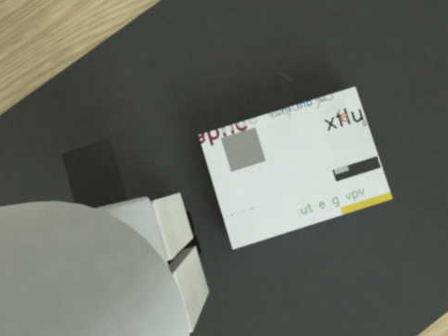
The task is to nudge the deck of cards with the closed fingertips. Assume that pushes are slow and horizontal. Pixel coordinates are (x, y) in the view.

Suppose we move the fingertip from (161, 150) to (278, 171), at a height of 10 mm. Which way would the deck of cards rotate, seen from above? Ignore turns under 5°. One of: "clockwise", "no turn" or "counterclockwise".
no turn
